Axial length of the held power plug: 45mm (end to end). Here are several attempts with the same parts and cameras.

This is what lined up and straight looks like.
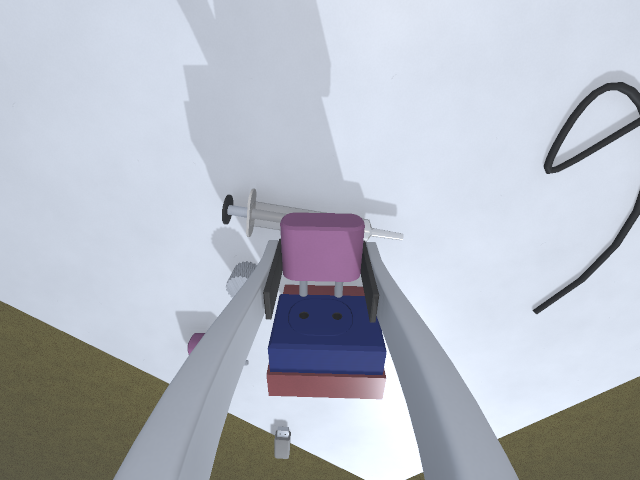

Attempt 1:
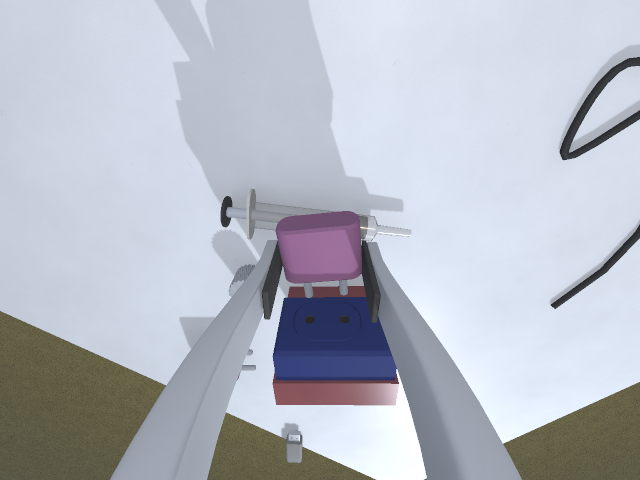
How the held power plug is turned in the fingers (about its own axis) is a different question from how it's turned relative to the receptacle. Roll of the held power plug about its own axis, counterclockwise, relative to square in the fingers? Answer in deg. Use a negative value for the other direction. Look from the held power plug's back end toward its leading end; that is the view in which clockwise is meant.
0.1
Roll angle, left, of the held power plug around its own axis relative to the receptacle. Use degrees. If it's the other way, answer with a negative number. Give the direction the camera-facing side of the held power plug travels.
0.0
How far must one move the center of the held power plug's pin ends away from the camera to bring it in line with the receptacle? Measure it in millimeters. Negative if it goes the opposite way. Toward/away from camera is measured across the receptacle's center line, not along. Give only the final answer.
-7.3
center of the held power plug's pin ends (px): (326, 294)
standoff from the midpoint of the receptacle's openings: 11.1 mm

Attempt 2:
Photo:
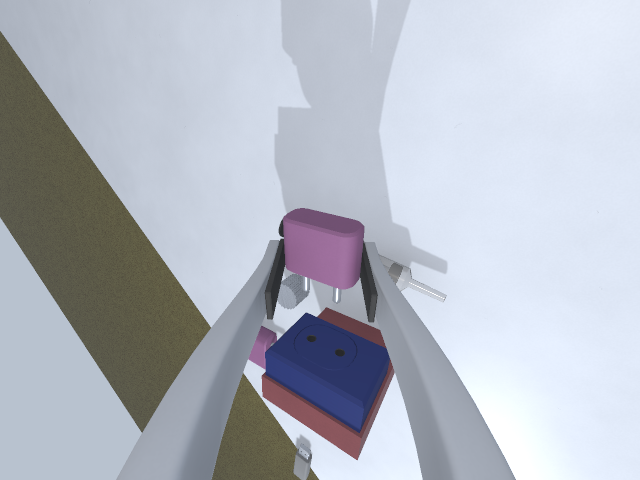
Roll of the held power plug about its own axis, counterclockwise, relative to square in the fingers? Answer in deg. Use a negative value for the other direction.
-28.7
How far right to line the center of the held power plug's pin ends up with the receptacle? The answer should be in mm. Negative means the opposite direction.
4.5
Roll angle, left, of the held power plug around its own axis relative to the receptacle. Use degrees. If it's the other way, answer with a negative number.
-1.3
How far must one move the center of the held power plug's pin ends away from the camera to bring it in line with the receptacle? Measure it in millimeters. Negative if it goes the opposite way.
-3.3
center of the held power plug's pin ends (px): (321, 295)
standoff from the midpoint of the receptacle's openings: 32.3 mm

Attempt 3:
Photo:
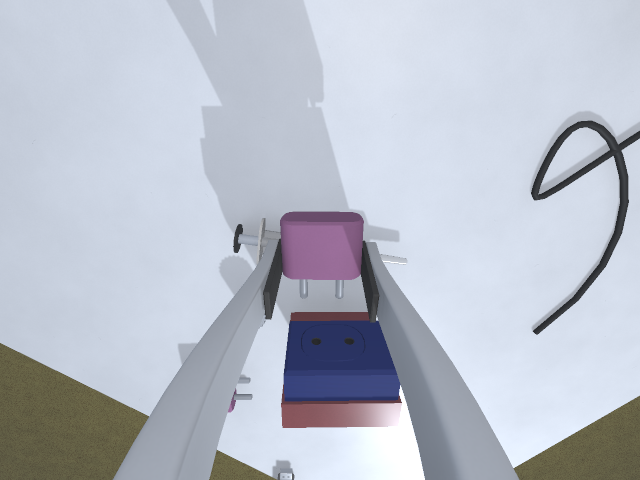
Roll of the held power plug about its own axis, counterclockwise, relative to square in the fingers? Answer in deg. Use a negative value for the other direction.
0.0
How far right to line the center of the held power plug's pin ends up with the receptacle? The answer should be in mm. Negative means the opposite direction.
6.9
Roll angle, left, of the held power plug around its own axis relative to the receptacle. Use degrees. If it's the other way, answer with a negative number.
2.5
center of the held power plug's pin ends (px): (321, 296)
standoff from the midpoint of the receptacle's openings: 29.9 mm

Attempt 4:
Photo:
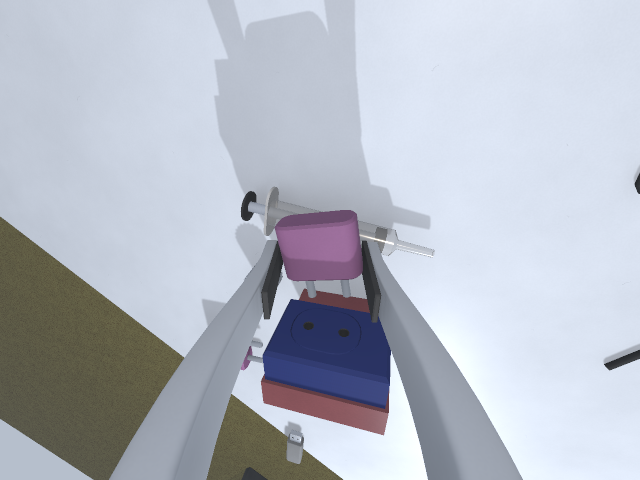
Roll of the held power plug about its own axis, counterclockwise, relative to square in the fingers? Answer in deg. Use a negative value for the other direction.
-10.7
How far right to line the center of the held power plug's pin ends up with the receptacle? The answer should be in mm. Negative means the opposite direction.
-1.3
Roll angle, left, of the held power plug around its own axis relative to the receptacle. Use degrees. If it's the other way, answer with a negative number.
-2.3
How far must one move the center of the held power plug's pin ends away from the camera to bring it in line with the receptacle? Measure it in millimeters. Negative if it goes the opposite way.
-11.2
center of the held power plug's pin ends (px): (329, 295)
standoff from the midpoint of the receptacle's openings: 13.0 mm
